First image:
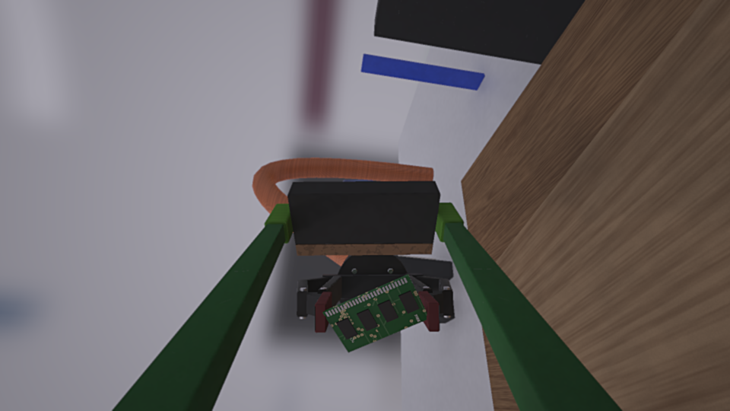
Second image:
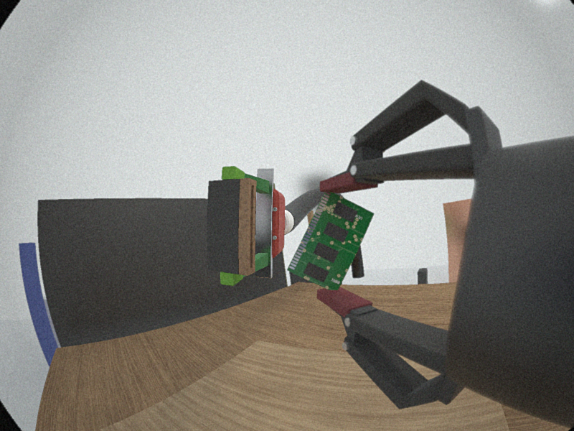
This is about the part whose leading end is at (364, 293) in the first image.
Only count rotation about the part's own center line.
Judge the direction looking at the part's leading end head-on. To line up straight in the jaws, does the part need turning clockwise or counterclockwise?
Clockwise

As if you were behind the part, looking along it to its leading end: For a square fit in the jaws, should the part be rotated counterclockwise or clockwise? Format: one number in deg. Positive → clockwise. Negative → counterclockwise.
-4
